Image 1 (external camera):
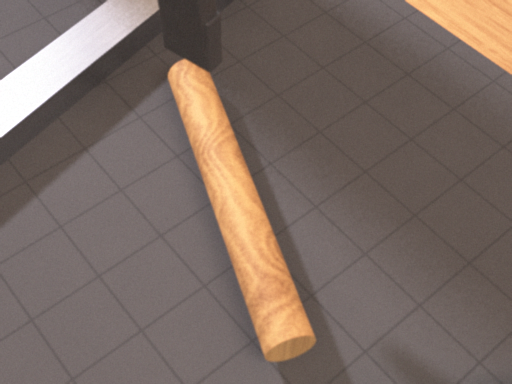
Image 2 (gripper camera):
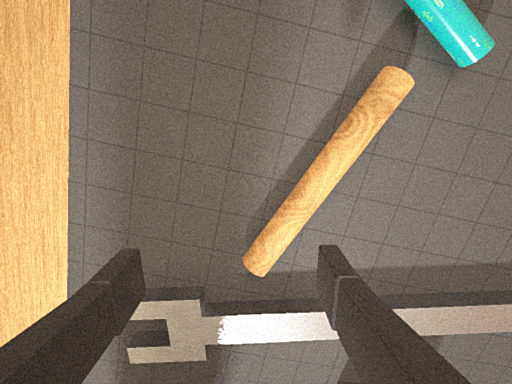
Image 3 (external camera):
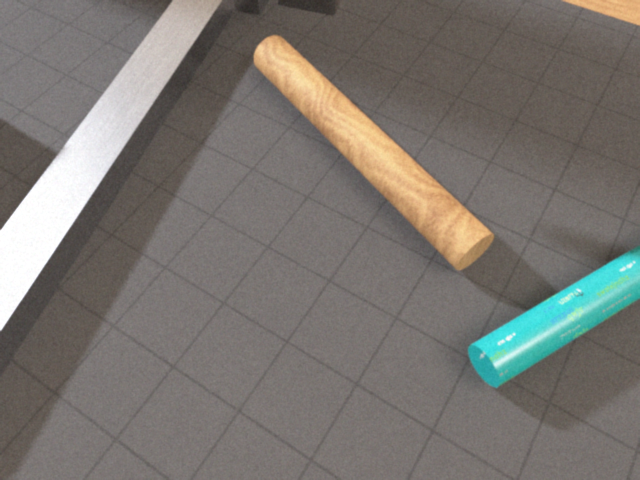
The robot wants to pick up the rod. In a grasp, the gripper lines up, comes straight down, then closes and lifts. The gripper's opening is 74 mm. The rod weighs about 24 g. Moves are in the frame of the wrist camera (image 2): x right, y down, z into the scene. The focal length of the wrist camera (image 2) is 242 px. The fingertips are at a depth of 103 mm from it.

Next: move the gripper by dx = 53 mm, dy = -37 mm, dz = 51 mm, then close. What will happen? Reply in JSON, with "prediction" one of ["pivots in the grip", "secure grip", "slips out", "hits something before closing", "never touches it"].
{"prediction": "secure grip"}

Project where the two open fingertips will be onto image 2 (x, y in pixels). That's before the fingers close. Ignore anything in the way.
[264, 186] and [379, 184]

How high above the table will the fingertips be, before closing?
5 mm

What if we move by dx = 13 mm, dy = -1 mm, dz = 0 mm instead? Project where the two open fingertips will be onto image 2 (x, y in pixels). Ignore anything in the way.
[173, 268] and [346, 264]

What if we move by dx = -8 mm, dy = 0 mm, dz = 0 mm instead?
[124, 271] and [298, 267]

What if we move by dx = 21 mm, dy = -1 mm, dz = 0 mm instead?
[191, 267] and [364, 264]
